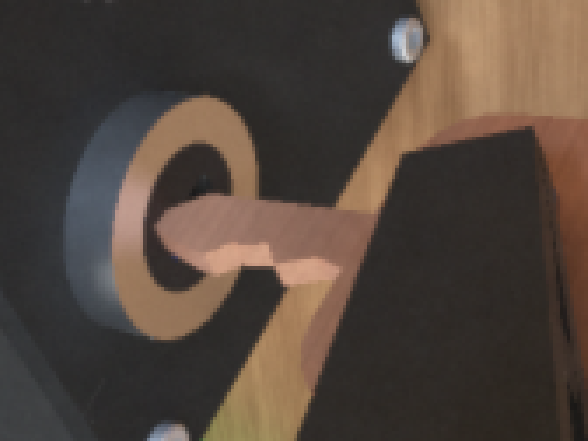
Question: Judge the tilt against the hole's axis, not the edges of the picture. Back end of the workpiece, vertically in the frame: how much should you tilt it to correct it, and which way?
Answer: 2°, down
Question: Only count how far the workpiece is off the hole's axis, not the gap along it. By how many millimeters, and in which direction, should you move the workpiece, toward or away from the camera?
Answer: 3.1 mm away from the camera
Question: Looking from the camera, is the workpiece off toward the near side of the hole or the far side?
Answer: Near side
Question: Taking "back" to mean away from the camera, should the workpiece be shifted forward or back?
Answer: back
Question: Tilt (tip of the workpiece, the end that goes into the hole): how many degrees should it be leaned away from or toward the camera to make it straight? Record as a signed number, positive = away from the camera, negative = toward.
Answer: -4°
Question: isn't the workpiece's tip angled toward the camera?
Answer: no
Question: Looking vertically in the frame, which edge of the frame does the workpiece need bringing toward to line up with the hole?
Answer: The top edge
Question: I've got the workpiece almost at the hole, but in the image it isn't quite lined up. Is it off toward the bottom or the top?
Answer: bottom
